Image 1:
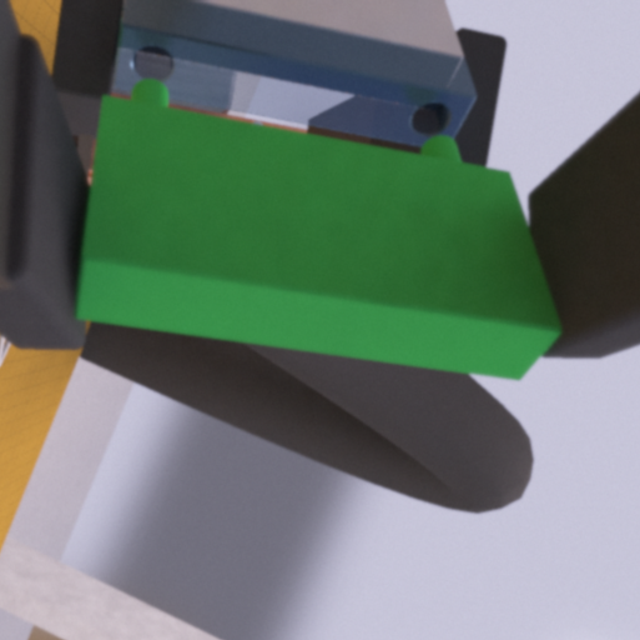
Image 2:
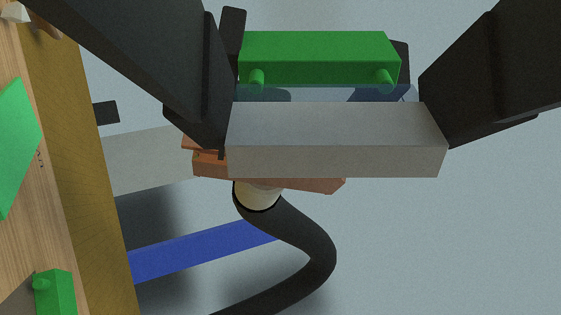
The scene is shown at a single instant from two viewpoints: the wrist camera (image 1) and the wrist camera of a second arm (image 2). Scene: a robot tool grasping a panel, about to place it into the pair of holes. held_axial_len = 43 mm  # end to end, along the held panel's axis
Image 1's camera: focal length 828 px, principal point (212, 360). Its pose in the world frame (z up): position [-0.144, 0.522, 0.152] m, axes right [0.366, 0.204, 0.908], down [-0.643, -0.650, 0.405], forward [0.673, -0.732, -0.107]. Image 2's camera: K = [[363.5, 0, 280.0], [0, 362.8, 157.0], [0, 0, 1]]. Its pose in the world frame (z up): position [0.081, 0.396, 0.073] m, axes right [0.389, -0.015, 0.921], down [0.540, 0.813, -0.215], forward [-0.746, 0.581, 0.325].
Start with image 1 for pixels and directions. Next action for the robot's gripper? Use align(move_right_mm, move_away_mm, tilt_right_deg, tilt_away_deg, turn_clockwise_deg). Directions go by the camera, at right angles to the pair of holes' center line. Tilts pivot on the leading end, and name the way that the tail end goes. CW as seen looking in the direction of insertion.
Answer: align(0.1, 0.1, 0, 0, 0)

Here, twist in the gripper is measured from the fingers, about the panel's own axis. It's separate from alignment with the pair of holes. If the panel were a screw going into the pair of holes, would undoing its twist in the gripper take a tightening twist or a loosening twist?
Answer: It would take a loosening twist of 12 degrees.
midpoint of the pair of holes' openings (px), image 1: (295, 93)
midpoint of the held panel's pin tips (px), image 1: (298, 120)
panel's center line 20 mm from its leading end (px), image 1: (308, 205)
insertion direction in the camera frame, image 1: [0.00, -0.79, 0.61]
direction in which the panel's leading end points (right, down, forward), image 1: [0.00, -0.79, 0.62]
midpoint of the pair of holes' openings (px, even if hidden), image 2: (323, 98)
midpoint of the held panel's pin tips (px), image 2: (321, 88)
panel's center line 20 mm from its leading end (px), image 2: (316, 64)
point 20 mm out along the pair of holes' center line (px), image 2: (318, 72)
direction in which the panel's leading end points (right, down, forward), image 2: [0.00, 0.63, -0.78]
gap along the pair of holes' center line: 7.6 mm
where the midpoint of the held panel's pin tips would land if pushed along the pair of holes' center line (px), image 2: (323, 98)
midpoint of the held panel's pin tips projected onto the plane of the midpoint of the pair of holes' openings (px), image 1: (295, 92)
